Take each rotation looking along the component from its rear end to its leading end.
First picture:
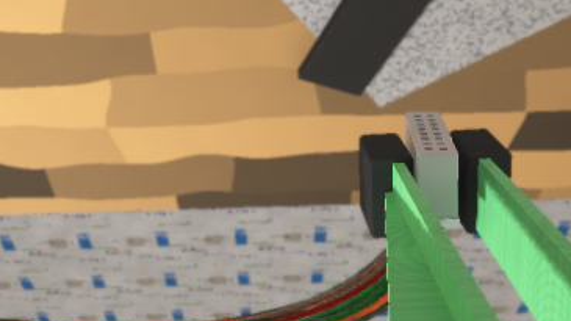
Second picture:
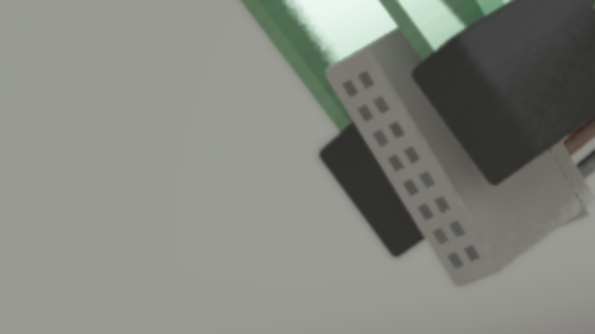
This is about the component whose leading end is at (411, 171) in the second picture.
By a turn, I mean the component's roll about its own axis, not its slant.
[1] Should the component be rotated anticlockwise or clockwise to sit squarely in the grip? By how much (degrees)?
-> 7.8° clockwise
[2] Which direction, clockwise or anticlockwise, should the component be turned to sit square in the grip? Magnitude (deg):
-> 7.8° clockwise
